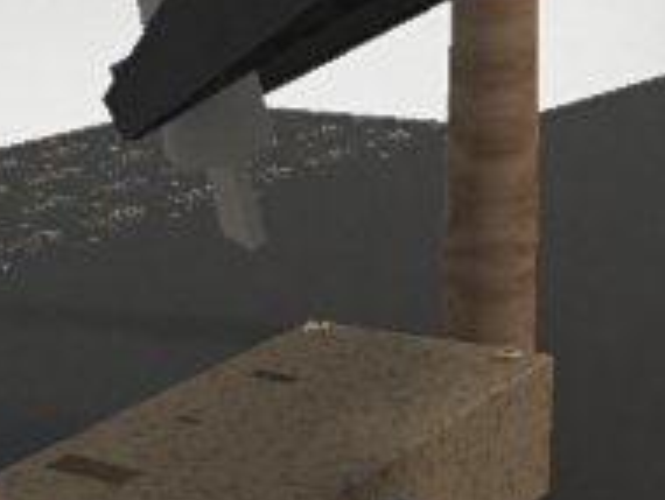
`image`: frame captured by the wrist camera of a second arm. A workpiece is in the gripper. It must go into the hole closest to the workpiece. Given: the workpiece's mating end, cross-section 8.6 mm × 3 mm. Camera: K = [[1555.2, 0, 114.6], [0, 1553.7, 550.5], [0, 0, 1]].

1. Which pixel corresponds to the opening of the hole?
(273, 376)
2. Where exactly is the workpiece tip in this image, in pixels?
(244, 238)
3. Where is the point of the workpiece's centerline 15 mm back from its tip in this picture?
(224, 159)
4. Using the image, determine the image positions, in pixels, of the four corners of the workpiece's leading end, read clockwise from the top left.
(224, 235), (237, 227), (266, 242), (252, 250)
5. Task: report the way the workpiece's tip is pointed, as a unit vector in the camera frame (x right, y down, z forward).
[0.27, 0.72, 0.64]
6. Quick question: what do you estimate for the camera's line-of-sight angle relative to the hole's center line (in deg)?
71
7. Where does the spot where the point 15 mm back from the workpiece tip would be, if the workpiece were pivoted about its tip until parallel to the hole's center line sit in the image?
(240, 147)
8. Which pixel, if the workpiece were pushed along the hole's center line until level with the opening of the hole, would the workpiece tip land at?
(250, 372)
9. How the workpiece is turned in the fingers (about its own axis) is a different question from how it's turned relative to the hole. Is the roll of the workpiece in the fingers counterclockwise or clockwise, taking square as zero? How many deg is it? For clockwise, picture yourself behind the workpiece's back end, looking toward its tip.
Can't tell exactly from this view: somewhere between 31 degrees clockwise and 1 degree counterclockwise. A closer look or another angle would help.
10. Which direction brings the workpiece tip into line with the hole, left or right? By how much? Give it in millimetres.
3.9 mm right
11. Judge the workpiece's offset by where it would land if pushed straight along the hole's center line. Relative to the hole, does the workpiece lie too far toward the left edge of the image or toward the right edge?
It lies too far toward the left edge.
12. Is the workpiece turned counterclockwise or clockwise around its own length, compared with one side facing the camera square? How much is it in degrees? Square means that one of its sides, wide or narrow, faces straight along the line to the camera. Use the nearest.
Unclear from this view: somewhere between 18 degrees counterclockwise and 50 degrees counterclockwise. A closer look or another angle would help.
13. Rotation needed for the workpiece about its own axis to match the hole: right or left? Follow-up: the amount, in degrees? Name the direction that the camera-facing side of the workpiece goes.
Hard to tell from this view: somewhere between 7 degrees right and 39 degrees right. I'd look again from closer, or from another side.
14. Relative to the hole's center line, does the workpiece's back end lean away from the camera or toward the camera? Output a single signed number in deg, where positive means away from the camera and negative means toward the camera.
-17
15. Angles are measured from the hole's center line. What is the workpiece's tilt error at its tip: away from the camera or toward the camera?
The tip is off by 17° away from the camera.
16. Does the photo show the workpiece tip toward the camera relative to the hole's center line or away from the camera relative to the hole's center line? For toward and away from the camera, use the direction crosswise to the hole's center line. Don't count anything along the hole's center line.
away
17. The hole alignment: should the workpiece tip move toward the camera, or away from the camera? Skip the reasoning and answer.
toward
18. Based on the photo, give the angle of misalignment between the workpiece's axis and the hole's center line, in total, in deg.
20
